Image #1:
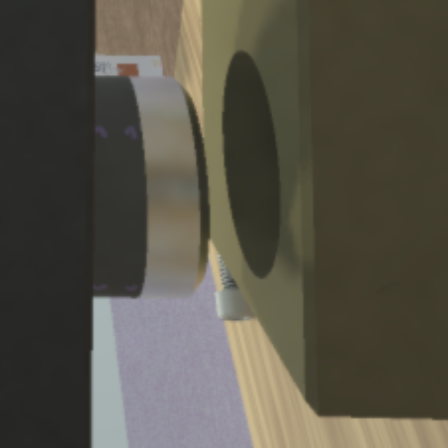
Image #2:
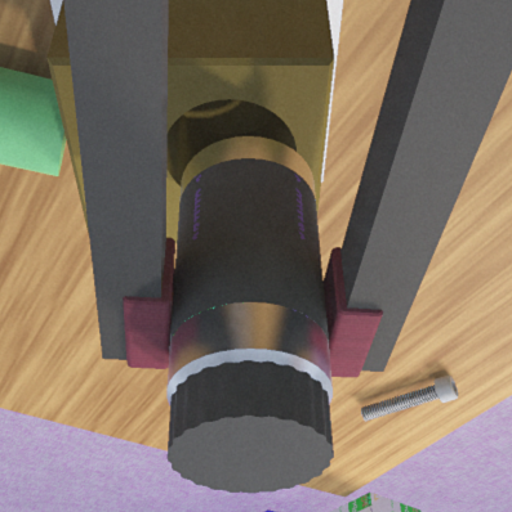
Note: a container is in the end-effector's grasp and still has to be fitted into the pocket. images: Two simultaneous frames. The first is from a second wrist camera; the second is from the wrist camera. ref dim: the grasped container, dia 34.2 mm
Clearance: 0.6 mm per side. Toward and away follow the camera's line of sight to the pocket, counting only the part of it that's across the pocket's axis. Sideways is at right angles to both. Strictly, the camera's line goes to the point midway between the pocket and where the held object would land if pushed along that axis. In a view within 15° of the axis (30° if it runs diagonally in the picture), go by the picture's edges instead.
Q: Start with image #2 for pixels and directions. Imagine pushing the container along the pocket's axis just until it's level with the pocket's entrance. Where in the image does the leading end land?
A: (247, 159)
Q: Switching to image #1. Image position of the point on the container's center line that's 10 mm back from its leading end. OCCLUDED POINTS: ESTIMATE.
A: (130, 182)
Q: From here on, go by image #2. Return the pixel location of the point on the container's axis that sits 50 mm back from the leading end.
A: (249, 340)
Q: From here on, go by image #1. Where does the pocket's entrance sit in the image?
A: (248, 159)
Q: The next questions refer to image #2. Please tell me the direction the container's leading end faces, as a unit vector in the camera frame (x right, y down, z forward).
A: [-0.01, -0.79, 0.61]
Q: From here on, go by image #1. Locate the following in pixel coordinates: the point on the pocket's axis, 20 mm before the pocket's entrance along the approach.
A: (130, 157)
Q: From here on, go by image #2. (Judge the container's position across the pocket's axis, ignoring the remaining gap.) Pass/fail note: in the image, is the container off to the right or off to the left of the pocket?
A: Off to the right
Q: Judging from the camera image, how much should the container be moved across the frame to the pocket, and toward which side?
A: 5 mm toward the left
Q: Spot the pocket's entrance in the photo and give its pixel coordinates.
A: (230, 155)
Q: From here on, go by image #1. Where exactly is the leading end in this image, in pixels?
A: (189, 183)
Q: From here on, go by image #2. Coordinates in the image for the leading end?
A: (247, 184)
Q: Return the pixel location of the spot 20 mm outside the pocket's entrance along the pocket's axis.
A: (229, 208)
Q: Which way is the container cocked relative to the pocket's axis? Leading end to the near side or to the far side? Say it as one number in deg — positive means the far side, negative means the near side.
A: 0
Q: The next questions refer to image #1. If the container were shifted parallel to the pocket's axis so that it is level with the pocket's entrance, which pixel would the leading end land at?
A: (246, 184)
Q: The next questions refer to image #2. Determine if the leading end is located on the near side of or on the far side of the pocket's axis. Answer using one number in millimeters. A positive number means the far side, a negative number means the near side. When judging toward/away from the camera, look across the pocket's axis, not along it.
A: 1
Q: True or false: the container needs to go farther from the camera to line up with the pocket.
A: False
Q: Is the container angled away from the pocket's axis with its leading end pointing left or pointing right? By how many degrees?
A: 0 degrees
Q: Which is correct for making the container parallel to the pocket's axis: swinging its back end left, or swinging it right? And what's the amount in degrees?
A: 0 degrees
